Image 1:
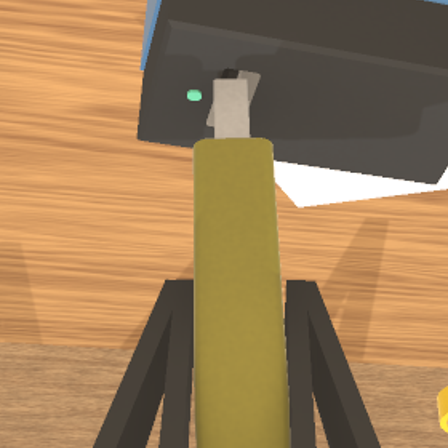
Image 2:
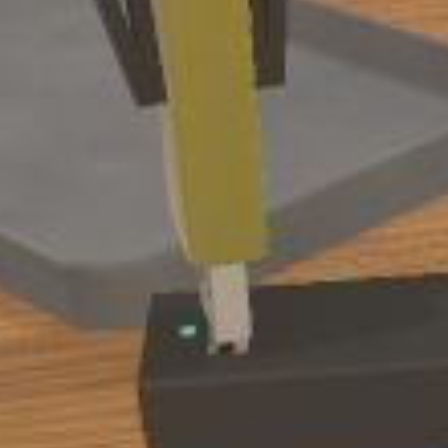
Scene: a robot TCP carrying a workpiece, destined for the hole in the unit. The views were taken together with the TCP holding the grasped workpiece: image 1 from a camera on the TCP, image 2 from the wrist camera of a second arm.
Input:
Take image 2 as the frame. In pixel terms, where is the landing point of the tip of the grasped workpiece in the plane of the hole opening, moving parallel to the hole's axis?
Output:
(227,330)

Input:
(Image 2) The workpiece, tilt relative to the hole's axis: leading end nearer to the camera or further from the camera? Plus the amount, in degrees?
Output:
nearer, 0.4 deg

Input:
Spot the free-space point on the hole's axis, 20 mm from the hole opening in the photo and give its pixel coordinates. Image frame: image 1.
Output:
(229,221)

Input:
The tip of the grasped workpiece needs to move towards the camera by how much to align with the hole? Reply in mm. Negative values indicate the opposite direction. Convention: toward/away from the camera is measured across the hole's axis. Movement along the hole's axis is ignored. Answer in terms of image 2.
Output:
0.0

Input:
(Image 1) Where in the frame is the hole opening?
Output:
(232,100)

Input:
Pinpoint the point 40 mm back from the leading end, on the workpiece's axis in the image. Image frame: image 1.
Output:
(239,376)

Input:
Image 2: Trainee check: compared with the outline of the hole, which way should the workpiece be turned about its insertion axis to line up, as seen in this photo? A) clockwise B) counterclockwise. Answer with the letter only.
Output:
A

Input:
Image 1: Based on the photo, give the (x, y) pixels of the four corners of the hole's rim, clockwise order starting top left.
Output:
(224,67), (261,73), (240,130), (205,125)

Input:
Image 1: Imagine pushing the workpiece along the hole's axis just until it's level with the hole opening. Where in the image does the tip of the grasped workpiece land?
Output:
(230,100)

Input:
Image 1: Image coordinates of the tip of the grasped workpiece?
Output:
(230,106)

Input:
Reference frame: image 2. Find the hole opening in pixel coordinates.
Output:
(229,329)

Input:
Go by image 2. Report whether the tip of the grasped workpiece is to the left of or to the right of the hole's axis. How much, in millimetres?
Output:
left, 0.3 mm

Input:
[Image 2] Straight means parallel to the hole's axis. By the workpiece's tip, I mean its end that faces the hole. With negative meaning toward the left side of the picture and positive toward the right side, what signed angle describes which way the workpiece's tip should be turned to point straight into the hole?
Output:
+2.7°

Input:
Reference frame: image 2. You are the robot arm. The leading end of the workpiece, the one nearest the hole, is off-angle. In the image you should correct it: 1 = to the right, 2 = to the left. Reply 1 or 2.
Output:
1

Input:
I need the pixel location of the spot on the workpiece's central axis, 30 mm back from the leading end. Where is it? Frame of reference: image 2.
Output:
(206,99)

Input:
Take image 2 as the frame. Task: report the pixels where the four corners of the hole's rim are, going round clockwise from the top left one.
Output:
(212,308), (250,306), (247,351), (207,354)

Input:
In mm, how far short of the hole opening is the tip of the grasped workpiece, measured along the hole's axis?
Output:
1.2 mm

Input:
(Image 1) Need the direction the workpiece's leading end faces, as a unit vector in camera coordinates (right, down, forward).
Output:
[-0.08, -0.76, 0.65]

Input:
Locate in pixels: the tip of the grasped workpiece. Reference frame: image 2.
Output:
(226,321)

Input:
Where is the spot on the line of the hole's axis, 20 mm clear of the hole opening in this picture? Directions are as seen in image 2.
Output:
(209,187)

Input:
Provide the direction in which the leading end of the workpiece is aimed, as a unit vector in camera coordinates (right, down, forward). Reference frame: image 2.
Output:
[0.00, 0.81, 0.59]
